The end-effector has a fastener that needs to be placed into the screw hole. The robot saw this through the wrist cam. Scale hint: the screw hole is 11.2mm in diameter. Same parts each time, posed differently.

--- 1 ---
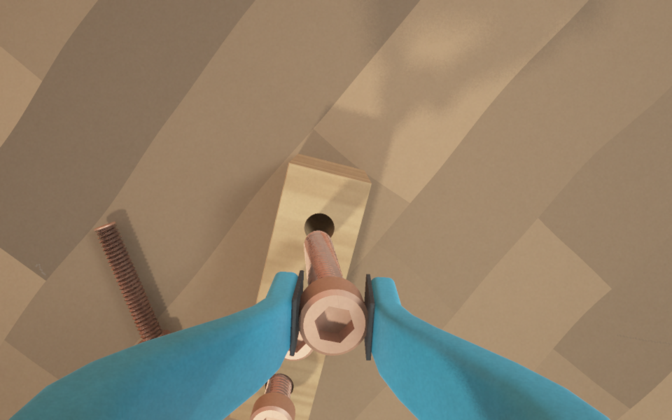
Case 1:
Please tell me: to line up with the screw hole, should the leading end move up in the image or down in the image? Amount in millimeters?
2.9 mm up

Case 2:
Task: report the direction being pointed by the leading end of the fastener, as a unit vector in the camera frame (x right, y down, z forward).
[-0.10, -0.20, 0.97]

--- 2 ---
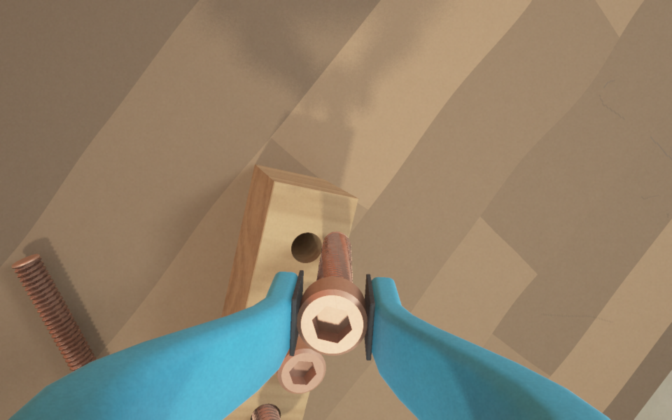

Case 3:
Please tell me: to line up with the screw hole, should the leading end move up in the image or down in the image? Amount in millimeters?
1.5 mm down

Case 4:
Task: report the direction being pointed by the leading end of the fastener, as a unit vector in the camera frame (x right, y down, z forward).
[0.01, -0.20, 0.98]

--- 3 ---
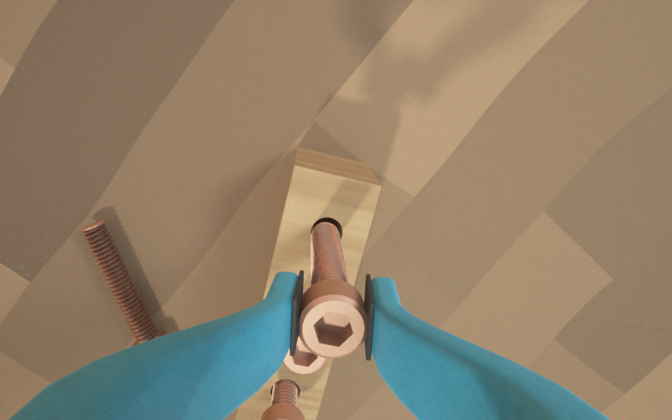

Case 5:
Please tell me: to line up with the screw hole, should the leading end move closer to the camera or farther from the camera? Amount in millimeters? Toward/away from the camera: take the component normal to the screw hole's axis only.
0.1 mm farther

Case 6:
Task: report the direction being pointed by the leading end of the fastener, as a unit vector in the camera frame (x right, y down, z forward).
[-0.05, -0.26, 0.96]

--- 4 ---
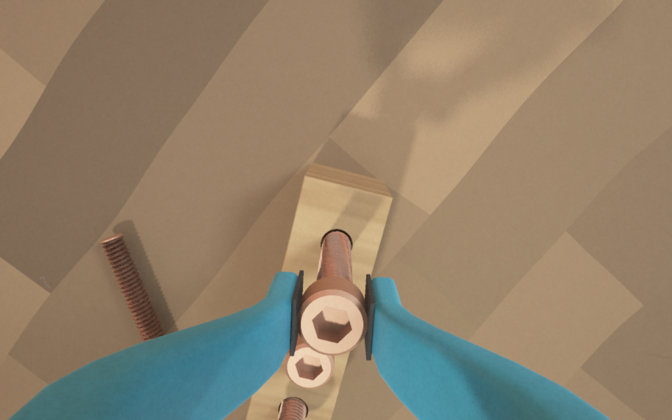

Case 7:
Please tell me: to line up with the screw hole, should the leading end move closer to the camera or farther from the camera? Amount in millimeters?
0.0 mm

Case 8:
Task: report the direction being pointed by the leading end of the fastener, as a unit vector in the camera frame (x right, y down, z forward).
[0.01, -0.20, 0.98]

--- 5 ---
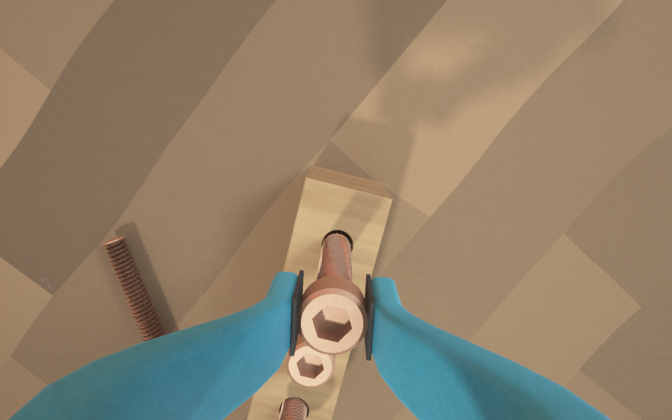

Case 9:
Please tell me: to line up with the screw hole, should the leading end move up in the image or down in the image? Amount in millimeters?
0.0 mm

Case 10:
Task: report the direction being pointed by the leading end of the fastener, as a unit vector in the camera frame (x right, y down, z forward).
[0.01, -0.18, 0.98]
